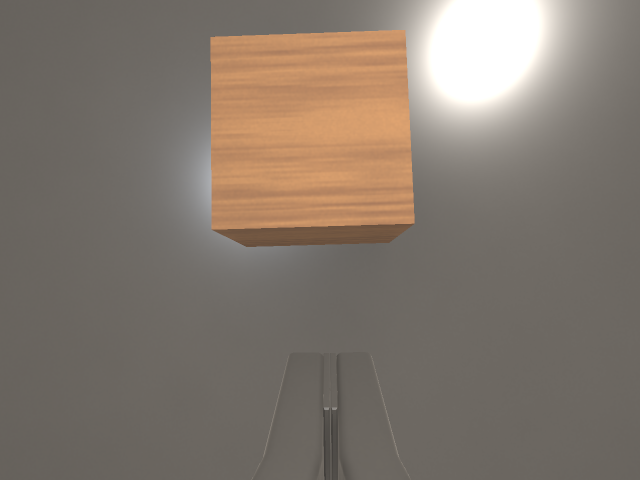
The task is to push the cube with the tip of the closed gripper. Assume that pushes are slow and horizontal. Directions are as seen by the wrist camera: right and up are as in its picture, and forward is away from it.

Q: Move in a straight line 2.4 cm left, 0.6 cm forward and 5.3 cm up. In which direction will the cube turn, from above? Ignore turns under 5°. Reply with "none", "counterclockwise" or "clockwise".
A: clockwise

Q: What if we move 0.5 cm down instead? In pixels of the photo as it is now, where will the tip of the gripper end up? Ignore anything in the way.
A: [330, 413]

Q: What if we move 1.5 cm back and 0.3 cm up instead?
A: [332, 398]
